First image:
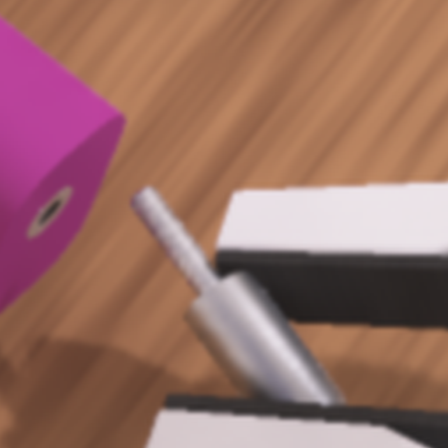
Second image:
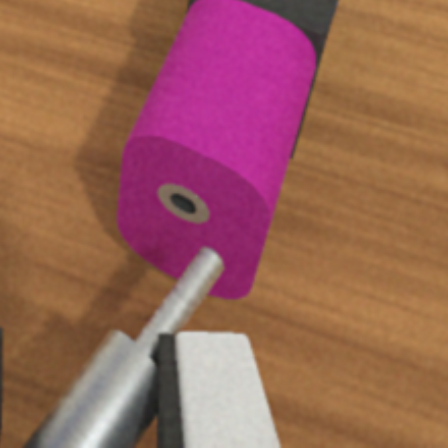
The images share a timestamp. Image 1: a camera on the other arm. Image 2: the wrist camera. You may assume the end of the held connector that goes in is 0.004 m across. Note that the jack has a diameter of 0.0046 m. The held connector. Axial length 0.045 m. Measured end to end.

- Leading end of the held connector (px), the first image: [140, 194]
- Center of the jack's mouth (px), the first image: [49, 212]
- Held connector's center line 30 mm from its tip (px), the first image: [271, 368]
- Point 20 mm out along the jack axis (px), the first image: [161, 304]
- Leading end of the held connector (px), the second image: [214, 255]
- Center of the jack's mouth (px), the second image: [183, 203]
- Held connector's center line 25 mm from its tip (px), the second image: [103, 412]
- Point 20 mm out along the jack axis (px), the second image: [134, 331]
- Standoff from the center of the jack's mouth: 8.1 mm
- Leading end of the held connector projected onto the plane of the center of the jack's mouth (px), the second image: [231, 205]
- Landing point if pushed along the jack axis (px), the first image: [94, 157]
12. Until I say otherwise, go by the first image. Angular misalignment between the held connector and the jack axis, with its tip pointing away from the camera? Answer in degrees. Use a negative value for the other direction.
8
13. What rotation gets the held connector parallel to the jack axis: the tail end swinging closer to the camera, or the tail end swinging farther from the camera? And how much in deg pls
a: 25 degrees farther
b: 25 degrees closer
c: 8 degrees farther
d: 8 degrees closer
c
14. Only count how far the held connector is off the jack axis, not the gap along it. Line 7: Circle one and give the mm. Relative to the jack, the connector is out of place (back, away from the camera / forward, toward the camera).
Forward, toward the camera, 0.9 mm
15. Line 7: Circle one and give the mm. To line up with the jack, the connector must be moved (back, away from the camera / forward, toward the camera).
Back, away from the camera, 0.9 mm
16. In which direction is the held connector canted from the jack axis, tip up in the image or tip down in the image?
Up
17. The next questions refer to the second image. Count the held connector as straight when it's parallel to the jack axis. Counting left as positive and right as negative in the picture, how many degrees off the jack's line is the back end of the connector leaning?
15°
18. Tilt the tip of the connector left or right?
Left
